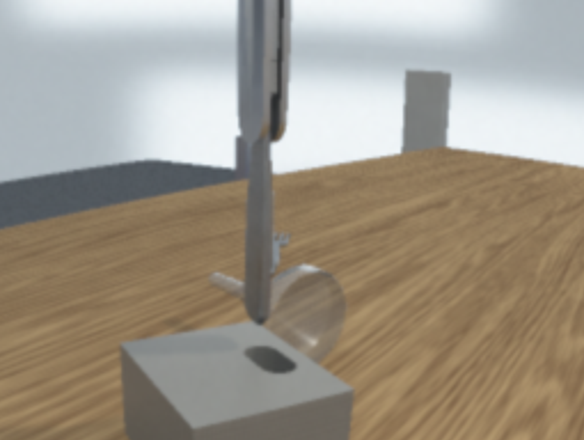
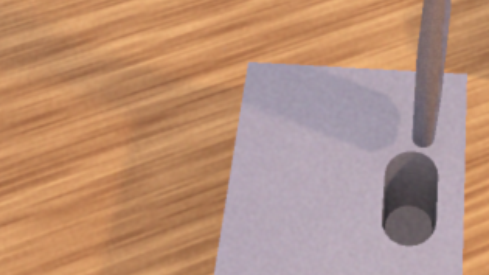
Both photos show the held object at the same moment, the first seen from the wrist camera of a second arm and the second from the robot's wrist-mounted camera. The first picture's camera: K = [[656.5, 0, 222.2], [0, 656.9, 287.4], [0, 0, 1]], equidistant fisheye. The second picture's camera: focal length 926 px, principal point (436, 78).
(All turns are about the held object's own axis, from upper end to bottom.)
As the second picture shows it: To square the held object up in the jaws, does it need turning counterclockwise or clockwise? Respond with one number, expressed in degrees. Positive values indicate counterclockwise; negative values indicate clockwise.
6
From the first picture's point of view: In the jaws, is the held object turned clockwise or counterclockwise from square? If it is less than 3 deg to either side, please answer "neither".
clockwise
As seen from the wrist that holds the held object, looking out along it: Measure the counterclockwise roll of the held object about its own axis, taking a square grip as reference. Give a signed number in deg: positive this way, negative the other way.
-6
